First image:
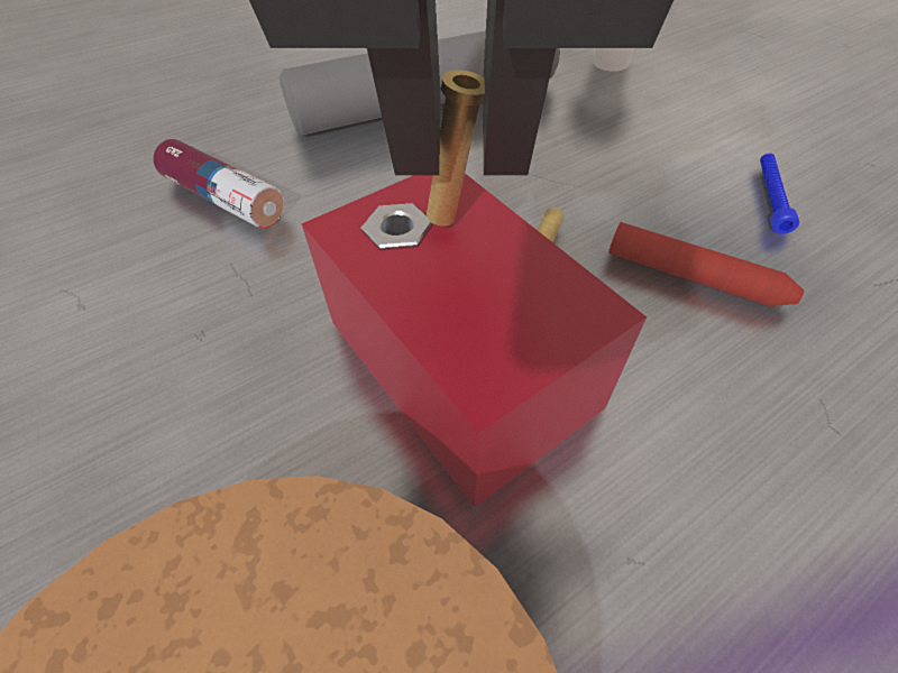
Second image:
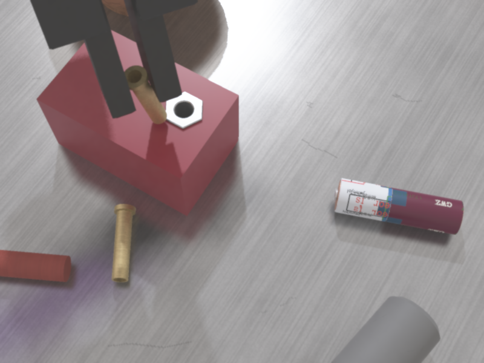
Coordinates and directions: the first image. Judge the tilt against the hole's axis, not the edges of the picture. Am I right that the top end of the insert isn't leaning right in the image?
No
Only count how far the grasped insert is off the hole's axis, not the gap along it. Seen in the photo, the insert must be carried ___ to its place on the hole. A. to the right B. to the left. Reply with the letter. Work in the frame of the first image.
B
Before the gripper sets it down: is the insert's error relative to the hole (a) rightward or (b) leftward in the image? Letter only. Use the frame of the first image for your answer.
a
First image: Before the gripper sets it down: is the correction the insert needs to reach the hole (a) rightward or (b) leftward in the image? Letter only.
b
